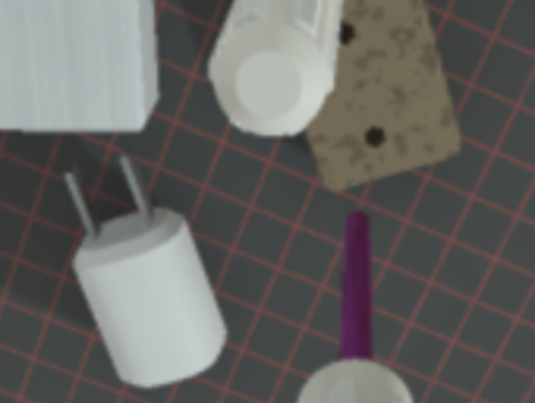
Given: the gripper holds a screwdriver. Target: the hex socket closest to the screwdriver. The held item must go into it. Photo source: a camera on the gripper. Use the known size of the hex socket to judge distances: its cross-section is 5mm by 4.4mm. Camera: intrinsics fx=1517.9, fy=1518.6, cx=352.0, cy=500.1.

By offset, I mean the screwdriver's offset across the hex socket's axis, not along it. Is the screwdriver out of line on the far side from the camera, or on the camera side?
On the camera side, 7.1 mm.
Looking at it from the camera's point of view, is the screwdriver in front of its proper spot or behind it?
front
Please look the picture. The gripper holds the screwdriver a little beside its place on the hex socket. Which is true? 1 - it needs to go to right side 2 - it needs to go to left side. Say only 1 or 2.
1
